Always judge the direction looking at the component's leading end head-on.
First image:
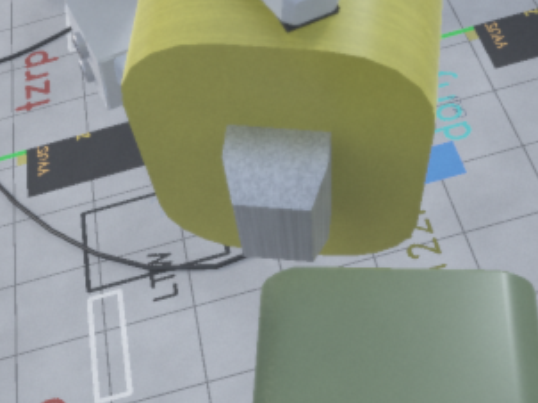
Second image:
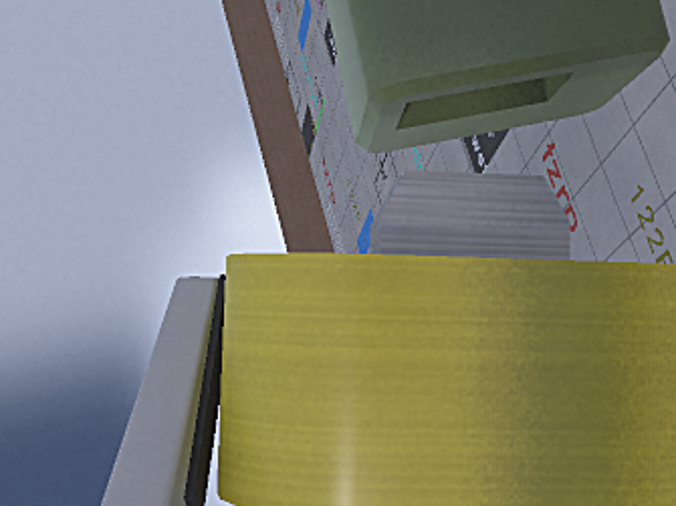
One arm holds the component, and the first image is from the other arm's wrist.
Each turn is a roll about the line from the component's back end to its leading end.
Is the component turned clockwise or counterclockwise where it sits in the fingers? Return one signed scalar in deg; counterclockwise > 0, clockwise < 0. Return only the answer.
+6

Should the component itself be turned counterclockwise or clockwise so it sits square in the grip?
clockwise
